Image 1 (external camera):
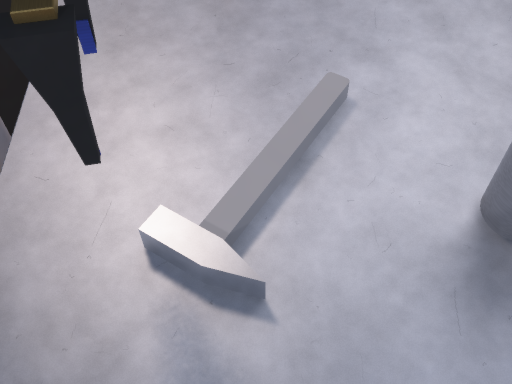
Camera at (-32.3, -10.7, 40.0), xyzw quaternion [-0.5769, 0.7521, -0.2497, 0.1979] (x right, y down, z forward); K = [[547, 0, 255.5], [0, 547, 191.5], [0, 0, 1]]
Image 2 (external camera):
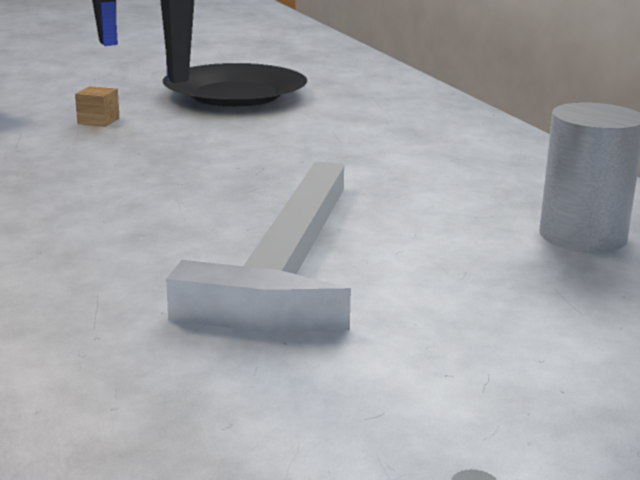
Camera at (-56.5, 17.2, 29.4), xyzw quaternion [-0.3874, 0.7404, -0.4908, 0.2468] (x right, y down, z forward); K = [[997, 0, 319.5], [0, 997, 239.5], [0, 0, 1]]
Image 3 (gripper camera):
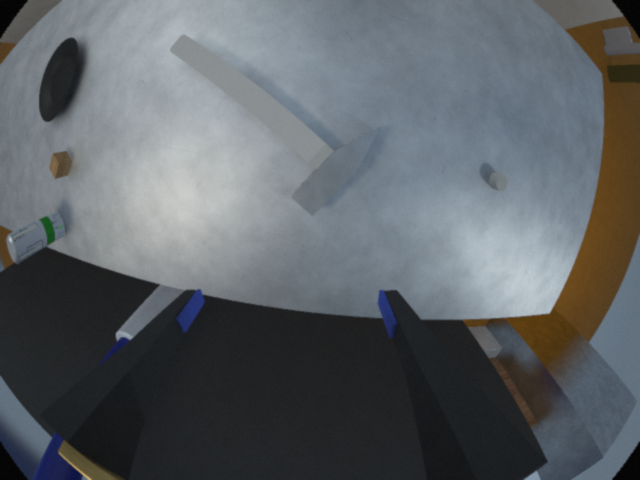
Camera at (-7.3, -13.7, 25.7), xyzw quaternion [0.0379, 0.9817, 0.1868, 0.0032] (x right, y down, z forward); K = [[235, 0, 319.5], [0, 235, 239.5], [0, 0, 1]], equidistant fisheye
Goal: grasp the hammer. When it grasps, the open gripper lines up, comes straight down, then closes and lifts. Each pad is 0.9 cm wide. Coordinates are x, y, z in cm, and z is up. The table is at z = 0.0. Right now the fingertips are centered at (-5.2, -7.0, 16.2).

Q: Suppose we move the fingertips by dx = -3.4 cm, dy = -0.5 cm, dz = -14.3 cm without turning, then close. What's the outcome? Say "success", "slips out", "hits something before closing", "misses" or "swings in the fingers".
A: slips out

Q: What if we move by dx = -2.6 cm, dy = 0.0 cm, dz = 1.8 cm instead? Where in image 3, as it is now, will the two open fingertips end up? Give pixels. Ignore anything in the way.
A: (237, 317) and (439, 311)

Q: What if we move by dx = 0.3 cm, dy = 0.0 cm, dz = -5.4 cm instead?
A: (230, 253) and (357, 252)

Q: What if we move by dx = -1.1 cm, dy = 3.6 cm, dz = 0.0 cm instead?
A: (238, 343) and (392, 342)

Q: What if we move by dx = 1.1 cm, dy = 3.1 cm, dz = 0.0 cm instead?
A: (204, 335) and (355, 340)

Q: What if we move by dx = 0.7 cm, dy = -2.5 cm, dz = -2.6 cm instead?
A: (200, 235) and (356, 232)

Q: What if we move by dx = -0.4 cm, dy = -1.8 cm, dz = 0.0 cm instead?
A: (198, 265) and (387, 263)

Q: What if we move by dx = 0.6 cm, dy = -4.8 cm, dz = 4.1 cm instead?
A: (108, 243) and (397, 239)

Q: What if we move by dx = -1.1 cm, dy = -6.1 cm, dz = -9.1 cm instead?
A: (248, 164) and (364, 161)
